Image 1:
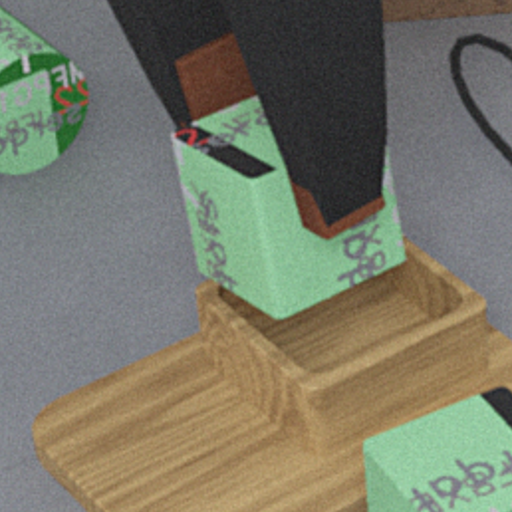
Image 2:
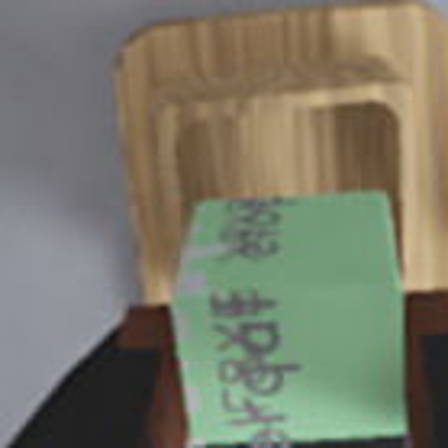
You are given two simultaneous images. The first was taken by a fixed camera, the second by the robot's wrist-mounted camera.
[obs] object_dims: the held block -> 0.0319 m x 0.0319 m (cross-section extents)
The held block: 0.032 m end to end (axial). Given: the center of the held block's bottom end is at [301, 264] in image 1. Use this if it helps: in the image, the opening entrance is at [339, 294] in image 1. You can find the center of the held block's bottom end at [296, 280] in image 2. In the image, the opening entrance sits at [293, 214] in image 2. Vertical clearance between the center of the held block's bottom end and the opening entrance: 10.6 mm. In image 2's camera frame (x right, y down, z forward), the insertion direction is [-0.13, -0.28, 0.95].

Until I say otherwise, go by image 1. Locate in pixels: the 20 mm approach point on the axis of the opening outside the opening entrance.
[332, 216]
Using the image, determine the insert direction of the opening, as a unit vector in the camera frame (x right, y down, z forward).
[0.03, 0.83, 0.56]
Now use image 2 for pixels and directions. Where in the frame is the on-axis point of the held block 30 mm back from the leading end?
[293, 378]
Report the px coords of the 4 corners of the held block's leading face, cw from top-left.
[194, 200], [386, 189], [392, 352], [214, 361]
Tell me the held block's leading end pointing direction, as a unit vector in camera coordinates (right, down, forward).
[0.03, -0.29, 0.96]
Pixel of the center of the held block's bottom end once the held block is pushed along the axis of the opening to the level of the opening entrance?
[288, 252]
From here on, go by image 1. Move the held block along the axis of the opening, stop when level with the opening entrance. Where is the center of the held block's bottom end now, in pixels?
[305, 305]
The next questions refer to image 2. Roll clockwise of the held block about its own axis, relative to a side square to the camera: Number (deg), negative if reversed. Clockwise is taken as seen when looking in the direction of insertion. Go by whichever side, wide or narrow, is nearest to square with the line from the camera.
-6
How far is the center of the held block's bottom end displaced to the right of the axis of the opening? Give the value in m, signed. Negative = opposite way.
-0.0031
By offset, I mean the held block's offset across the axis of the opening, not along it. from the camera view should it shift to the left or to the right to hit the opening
to the right
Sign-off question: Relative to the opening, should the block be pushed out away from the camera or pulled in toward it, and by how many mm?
In toward the camera, 7.0 mm
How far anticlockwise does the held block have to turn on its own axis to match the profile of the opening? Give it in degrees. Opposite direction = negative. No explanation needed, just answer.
0
